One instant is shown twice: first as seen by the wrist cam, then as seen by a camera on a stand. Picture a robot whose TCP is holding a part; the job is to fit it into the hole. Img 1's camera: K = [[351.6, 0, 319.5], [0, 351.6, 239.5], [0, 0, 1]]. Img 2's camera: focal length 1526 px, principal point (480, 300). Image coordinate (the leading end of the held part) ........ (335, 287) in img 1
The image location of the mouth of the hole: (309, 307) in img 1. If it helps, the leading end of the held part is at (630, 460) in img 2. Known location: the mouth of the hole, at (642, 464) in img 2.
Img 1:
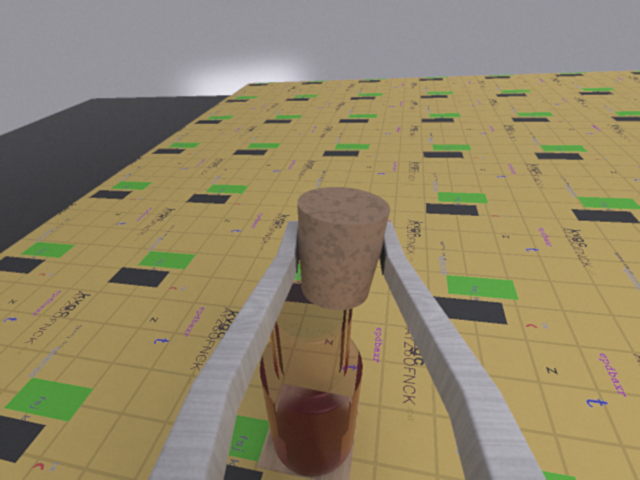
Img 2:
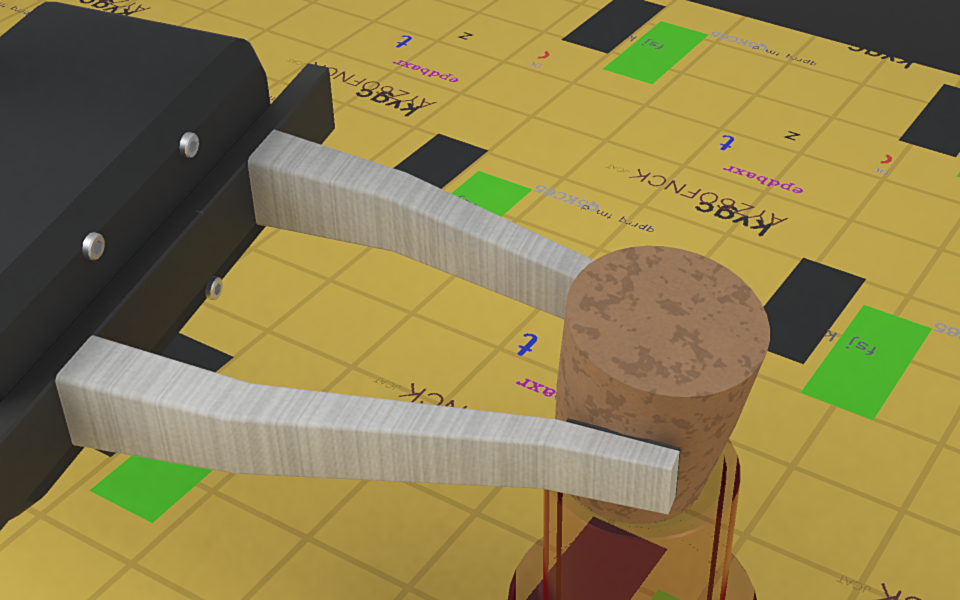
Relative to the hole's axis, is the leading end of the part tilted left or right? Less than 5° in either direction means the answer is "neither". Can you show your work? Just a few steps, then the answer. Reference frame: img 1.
Leading end at (335, 287)
30 mm back along its center line: (341, 225)
If it were straight, that would be at (337, 230)
The difference has a component of 4.7 px right
At about 2.64 px/mm, that's 4.7 / 2.64 = 1.8 mm
Its tail end leans asin(1.8 / 30) = 3° that way, so its leading end points left
Answer: neither
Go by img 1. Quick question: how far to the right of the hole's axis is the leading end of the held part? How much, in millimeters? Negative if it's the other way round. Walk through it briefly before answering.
Leading end at (335, 287), hole at (309, 307)
Gap along the axis ≈ 12.1 mm
Pushed straight in, it lands at (334, 307)
Its miss has a component of 24.8 px right
Scale that way ≈ 2.24 px/mm
Offset = 24.8 / 2.24 = 11.1 mm
Answer: 11.1
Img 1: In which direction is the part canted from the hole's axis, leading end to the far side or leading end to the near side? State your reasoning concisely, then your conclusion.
If it were straight, the part would be seen about 45° from end-on
It's seen about 53° from end-on
Its tail end leans 53 - 45 = 8° to the far side, so its leading end points to the near side
Answer: Near side
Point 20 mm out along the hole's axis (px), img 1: (308, 274)
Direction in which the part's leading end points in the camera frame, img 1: [-0.06, 0.87, 0.49]
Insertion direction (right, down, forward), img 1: [0.00, 0.79, 0.61]
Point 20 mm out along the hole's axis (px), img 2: (647, 390)
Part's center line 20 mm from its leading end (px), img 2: (648, 390)
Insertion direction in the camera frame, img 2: [0.02, 0.76, 0.65]
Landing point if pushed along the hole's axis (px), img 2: (627, 504)
